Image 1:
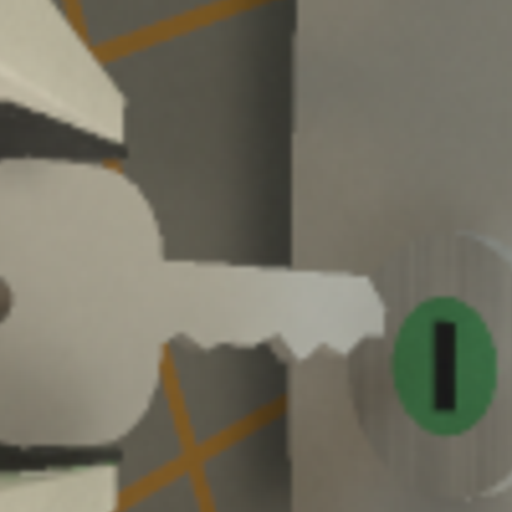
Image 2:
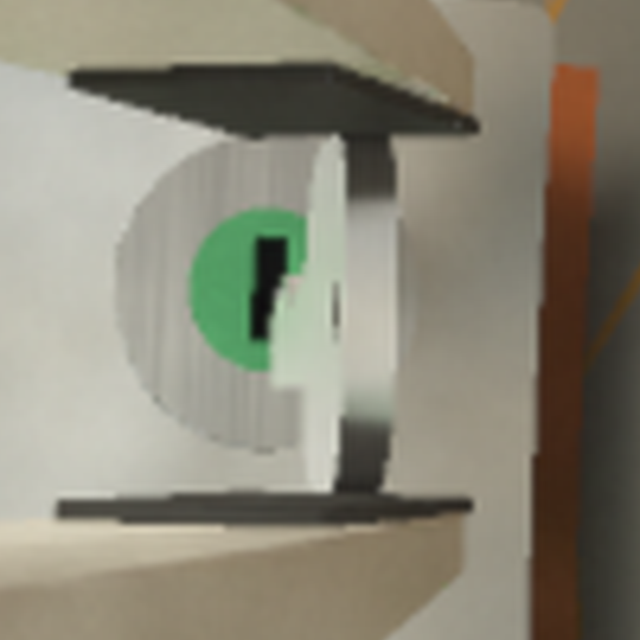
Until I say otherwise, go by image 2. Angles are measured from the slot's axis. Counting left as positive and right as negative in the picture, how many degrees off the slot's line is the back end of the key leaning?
2°
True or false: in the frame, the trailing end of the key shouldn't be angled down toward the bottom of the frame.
True
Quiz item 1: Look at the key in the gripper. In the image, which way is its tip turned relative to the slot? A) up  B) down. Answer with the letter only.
A
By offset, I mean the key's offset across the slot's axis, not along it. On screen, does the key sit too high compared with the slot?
No
